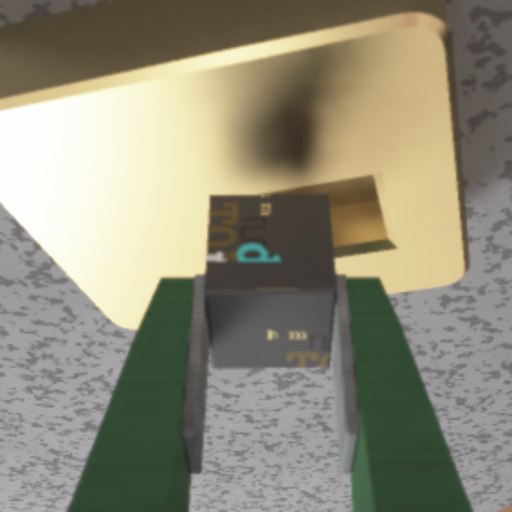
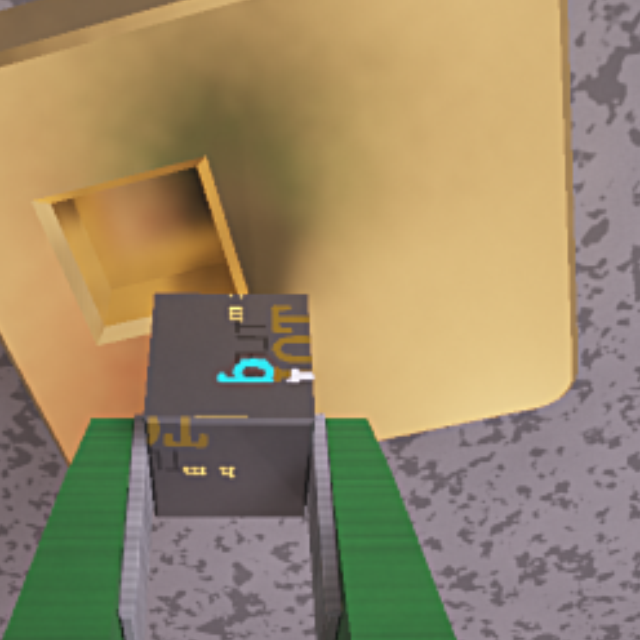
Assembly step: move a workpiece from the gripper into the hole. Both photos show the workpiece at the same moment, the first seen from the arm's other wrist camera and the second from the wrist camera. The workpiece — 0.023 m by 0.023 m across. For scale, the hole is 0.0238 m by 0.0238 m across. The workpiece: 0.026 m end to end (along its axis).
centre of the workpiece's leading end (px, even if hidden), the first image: x=269, y=234
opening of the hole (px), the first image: x=329, y=223
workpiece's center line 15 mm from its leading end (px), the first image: x=270, y=289
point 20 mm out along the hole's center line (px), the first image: x=333, y=299
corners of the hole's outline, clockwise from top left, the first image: x=263, y=199, x=373, y=180, x=389, y=245, x=290, y=260
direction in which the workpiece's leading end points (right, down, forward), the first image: [-0.04, -0.77, 0.64]
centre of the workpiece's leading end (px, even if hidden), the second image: x=231, y=345
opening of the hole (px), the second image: x=147, y=258
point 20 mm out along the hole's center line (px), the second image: x=138, y=328
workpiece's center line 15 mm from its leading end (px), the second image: x=230, y=416
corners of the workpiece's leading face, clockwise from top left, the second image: x=158, y=293, x=303, y=295, x=295, y=392, x=166, y=391
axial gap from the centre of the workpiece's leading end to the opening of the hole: 10.4 mm
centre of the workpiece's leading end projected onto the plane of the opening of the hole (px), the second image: x=231, y=309
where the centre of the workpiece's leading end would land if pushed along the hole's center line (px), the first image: x=269, y=195
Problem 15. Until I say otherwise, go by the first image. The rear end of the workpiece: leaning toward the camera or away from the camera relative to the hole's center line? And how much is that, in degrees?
toward, 9.2 degrees
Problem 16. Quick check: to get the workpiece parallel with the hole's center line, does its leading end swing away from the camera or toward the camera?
toward
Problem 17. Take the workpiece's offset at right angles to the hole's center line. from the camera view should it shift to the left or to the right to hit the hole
to the right
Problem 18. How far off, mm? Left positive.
12.9 mm
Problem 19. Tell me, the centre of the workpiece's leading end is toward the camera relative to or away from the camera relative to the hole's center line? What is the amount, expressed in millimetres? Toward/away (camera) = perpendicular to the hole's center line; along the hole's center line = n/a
toward, 10.4 mm
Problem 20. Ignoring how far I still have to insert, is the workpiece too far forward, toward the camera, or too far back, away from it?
It's too far forward.
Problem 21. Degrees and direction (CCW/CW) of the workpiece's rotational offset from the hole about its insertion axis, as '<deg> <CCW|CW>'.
15.4 CW
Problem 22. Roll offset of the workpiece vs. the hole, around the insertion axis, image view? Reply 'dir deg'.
cw 15.4
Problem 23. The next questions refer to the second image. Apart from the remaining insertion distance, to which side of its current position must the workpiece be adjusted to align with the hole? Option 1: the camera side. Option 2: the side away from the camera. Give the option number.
1
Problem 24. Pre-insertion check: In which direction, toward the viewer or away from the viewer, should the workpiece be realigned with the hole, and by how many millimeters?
Toward the viewer, 8.7 mm
